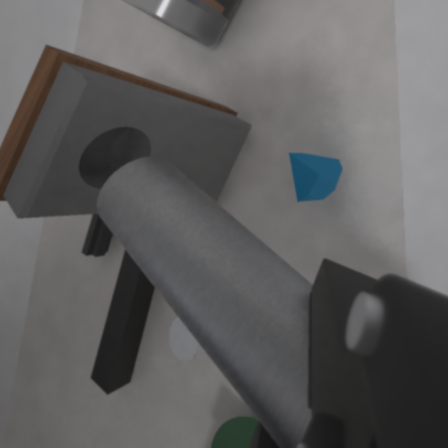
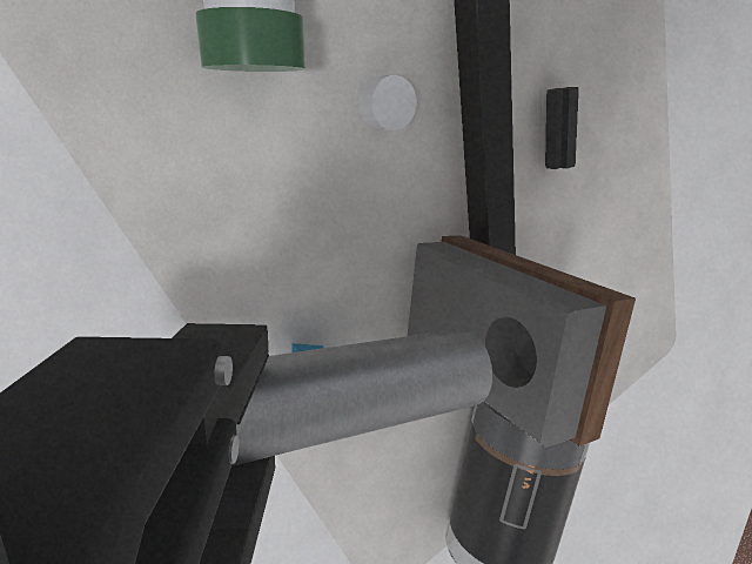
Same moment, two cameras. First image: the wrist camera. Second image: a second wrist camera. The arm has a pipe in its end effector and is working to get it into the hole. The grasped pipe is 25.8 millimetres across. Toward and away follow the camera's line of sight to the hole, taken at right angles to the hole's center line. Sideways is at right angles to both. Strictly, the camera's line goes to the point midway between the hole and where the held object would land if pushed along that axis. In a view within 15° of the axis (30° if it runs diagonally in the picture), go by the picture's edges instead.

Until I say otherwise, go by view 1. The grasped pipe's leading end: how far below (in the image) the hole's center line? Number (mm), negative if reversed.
3

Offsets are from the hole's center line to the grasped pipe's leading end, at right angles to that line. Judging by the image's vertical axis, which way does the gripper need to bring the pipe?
Up

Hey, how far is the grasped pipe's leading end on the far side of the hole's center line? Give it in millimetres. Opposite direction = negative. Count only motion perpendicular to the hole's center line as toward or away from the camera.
-3

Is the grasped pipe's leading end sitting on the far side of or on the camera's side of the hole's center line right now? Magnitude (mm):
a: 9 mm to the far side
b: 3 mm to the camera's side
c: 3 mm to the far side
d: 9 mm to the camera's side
b

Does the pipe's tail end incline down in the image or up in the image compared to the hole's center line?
down
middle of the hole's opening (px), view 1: [117, 158]
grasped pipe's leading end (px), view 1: [139, 191]
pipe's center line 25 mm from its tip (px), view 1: [182, 235]
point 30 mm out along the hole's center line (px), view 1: [161, 197]
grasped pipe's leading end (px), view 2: [465, 367]
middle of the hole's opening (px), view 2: [509, 352]
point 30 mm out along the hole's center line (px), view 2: [444, 365]
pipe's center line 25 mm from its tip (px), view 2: [403, 379]
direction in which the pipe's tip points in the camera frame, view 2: [0.86, -0.06, 0.50]
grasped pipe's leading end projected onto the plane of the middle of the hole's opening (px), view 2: [518, 355]
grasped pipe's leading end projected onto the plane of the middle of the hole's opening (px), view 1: [105, 158]
